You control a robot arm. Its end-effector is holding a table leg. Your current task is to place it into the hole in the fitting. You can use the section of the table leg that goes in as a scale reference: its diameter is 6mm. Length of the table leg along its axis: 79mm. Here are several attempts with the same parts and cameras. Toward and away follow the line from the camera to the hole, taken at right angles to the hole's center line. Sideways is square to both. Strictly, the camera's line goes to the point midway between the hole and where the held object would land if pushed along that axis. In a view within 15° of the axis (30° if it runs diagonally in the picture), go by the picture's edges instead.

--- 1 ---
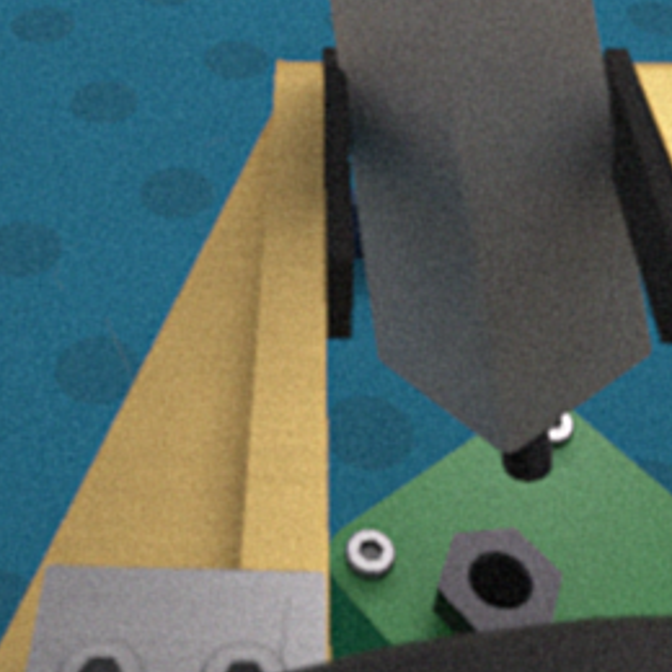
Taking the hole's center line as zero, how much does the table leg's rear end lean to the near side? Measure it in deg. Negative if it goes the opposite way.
-3
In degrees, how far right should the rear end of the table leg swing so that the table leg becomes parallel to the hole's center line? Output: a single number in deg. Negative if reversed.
16
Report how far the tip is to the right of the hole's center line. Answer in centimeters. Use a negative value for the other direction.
0.00
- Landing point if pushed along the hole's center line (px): [500, 580]
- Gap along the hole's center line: 2.22 cm

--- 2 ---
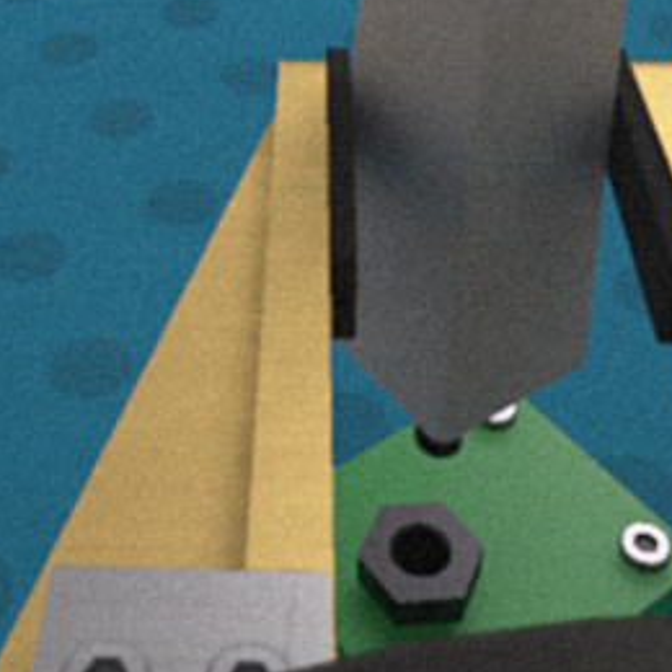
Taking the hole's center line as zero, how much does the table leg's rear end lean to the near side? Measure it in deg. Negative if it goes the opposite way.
0
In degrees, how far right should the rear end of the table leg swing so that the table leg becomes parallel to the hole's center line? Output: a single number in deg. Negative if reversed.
-2
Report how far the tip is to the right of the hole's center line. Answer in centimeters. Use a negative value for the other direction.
0.14
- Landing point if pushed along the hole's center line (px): [432, 552]
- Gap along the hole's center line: 2.06 cm

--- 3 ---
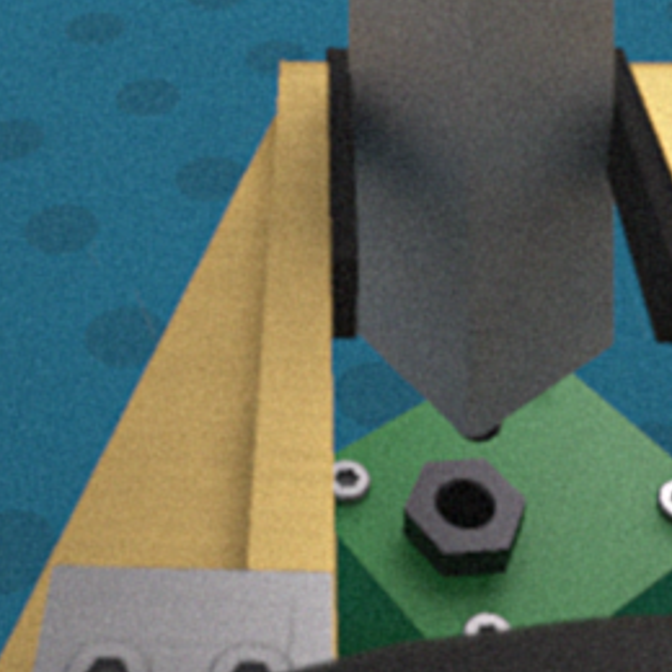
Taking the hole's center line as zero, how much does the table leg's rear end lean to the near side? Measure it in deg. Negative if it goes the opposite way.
4
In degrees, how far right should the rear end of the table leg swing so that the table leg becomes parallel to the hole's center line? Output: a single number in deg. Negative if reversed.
3
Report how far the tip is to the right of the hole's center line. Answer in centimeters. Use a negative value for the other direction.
0.06
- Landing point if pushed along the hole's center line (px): [467, 530]
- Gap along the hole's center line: 1.97 cm

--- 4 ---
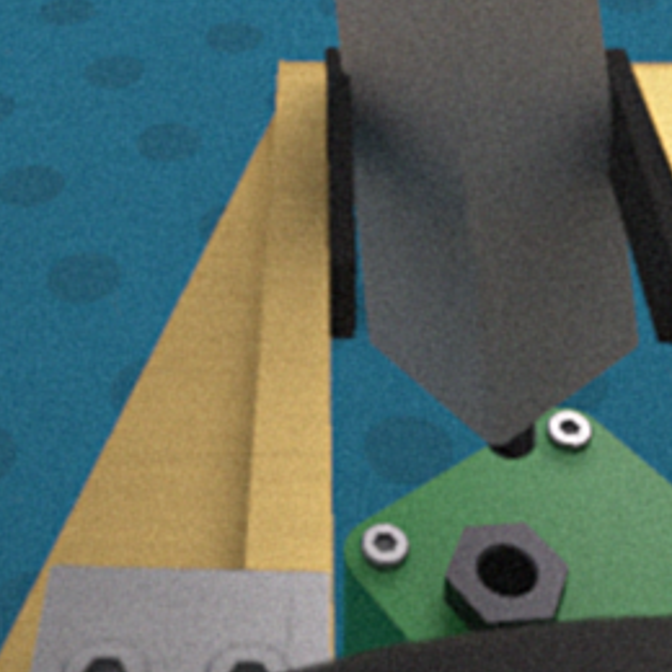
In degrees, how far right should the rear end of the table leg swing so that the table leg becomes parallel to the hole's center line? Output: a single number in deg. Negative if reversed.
8
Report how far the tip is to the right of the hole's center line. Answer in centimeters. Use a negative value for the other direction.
-0.11
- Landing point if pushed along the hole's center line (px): [496, 582]
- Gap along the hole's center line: 2.56 cm

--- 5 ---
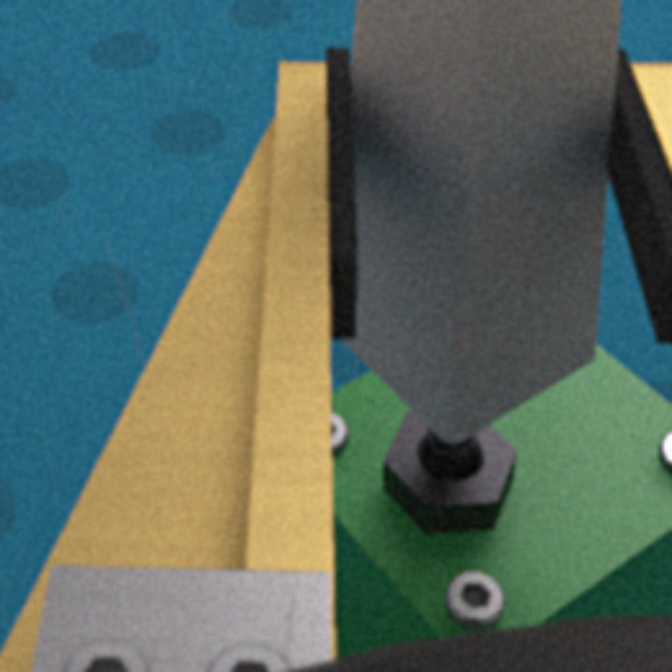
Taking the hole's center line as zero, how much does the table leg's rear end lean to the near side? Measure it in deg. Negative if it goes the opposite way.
0
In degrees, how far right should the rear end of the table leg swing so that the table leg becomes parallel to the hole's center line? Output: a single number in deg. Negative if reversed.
0
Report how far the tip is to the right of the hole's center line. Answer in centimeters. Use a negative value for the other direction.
0.00
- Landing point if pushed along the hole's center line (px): [450, 454]
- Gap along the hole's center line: 0.26 cm

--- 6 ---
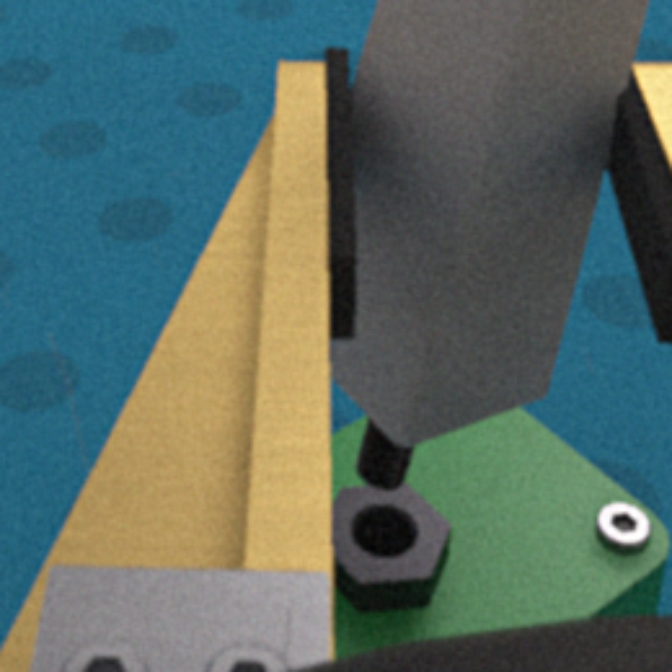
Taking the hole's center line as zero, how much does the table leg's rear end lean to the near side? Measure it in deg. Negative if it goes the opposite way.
-5
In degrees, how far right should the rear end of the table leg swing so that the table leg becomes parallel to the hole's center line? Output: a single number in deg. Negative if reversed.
-11
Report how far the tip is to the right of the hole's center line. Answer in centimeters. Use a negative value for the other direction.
-0.07
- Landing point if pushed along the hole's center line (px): [378, 539]
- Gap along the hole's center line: 1.05 cm

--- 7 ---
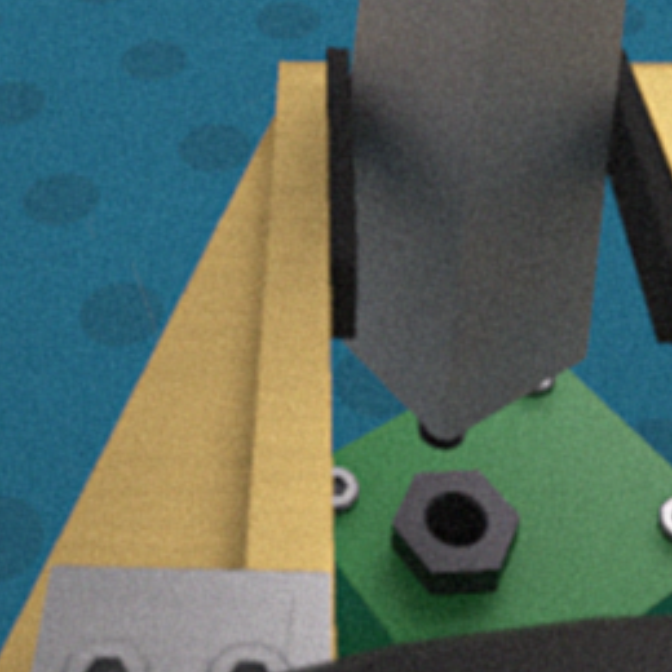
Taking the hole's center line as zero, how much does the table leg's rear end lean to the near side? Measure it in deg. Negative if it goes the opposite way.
-2
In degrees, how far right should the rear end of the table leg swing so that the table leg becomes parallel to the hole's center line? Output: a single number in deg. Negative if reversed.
-1
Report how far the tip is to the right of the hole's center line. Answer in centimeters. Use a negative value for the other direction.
-0.27
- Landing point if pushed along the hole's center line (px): [435, 510]
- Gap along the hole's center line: 1.53 cm

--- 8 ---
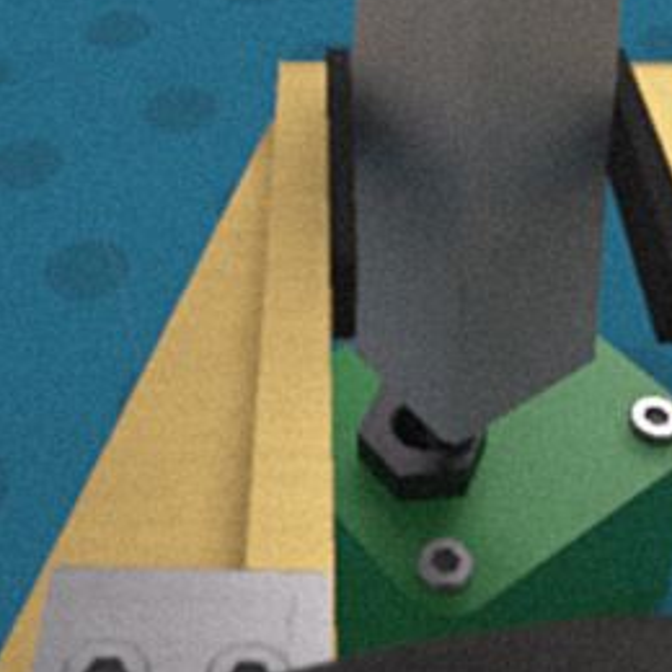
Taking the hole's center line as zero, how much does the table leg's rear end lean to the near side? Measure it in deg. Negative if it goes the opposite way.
-2
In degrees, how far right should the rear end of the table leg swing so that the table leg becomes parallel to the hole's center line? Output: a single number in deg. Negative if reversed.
-1
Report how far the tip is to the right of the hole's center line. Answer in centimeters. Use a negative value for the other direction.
0.35
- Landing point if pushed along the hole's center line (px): [451, 453]
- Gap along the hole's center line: 0.25 cm
